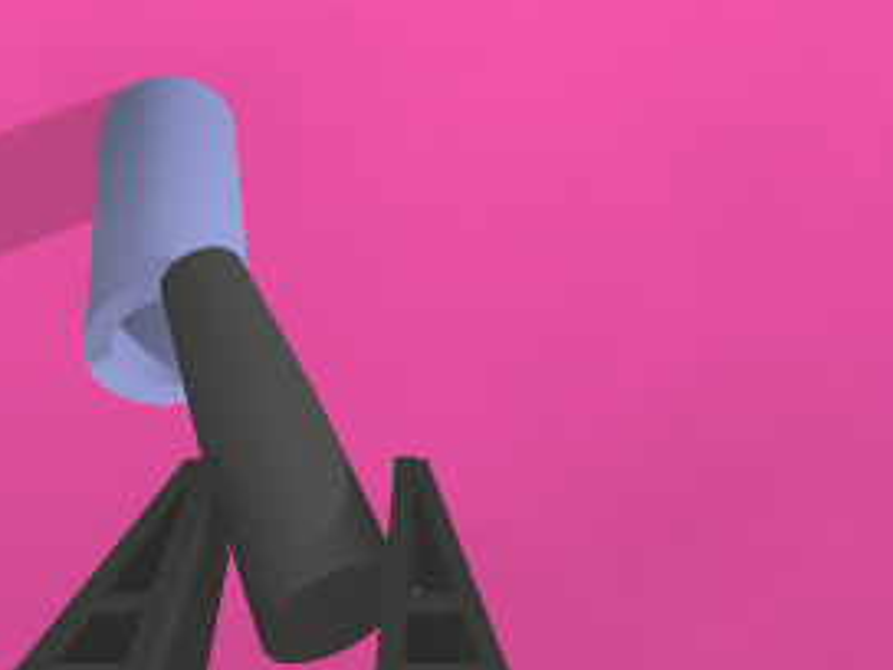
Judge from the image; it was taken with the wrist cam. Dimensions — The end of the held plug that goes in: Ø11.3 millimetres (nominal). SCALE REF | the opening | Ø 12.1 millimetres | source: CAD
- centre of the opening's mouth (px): (170, 344)
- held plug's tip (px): (202, 279)
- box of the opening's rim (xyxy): [111, 300, 228, 386]
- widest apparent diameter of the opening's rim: 118 px
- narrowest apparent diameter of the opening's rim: 86 px
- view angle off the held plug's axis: 47 deg
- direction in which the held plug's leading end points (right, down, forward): [-0.43, -0.56, 0.71]
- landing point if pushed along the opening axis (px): (202, 271)
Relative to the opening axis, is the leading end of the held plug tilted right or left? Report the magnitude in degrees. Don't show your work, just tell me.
13 deg left
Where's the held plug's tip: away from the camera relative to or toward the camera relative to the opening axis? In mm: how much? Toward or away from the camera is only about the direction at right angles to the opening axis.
9.5 mm toward
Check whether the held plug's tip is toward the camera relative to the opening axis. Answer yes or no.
yes
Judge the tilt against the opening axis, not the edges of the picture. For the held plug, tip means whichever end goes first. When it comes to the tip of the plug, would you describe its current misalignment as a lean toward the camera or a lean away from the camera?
Toward
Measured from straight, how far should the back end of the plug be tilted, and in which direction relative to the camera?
5°, toward the camera
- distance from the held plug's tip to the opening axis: 10.1 mm
